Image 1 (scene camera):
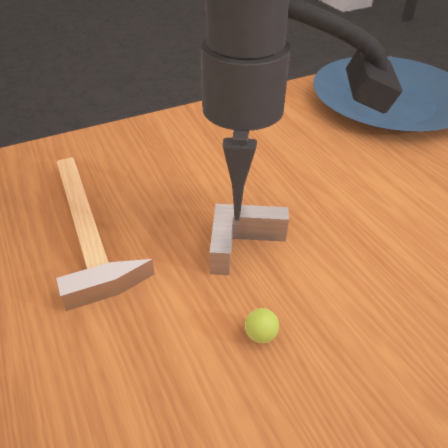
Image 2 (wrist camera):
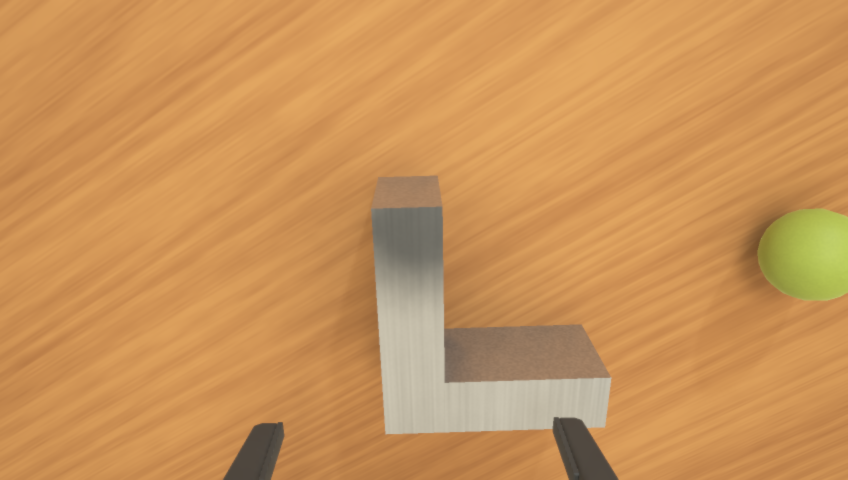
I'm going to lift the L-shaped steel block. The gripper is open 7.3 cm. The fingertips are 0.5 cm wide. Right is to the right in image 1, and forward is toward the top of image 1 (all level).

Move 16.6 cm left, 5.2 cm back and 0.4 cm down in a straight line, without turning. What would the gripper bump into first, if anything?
Nothing
